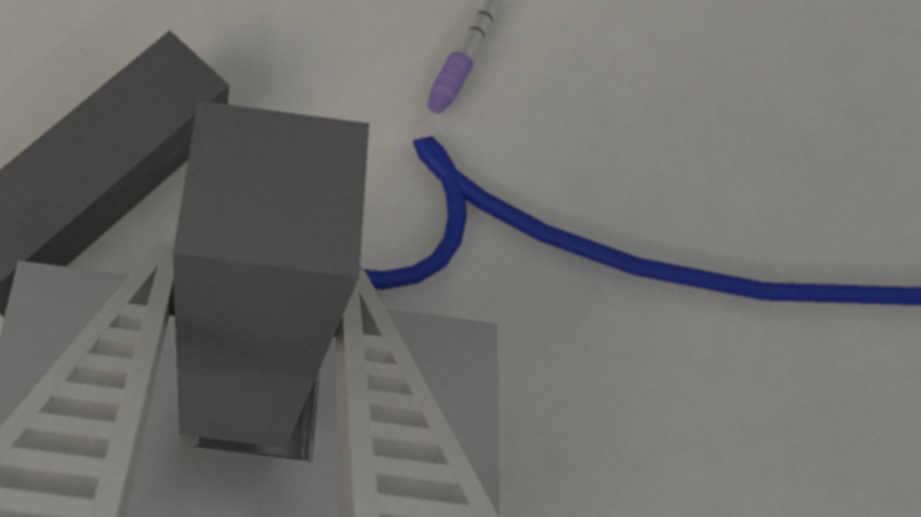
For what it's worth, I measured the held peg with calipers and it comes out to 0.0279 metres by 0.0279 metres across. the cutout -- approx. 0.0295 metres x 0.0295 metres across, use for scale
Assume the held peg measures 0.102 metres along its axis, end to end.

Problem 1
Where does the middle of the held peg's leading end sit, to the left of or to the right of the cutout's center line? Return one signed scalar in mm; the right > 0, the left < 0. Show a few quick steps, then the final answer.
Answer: Tip at (238, 390), cutout at (259, 397)
Gap along the axis ≈ 3.0 mm
Pushed straight in, it lands at (237, 393)
Its miss has a component of 21.9 px to the left
Scale that way ≈ 3.72 px/mm
Offset = 21.9 / 3.72 = 5.9 mm
Answer: -5.9

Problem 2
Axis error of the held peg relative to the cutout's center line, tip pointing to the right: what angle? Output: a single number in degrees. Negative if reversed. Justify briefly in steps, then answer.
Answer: Tip at (238, 390)
50 mm back along its center line: (251, 317)
If it were straight, that would be at (252, 317)
The difference has a component of 1.0 px to the left
At about 4.73 px/mm, that's 1.0 / 4.73 = 0.2 mm
Its tail end leans asin(0.2 / 50) = 0° that way
Answer: 0

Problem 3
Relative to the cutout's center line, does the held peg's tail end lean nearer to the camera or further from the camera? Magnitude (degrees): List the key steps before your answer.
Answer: Tip at (238, 390)
50 mm back along its center line: (251, 317)
If it were straight, that would be at (252, 317)
The difference has a component of 0.0 px nearer to the camera
At about 4.34 px/mm, that's 0.0 / 4.34 = 0.0 mm
Its tail end leans asin(0.0 / 50) = 0° that way
Answer: 0°
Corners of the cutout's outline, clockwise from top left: (212, 339), (318, 353), (309, 458), (197, 443)
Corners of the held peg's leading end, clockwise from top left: (193, 335), (295, 348), (285, 447), (179, 434)
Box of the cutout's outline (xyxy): [197, 339, 318, 458]
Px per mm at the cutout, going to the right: 3.7
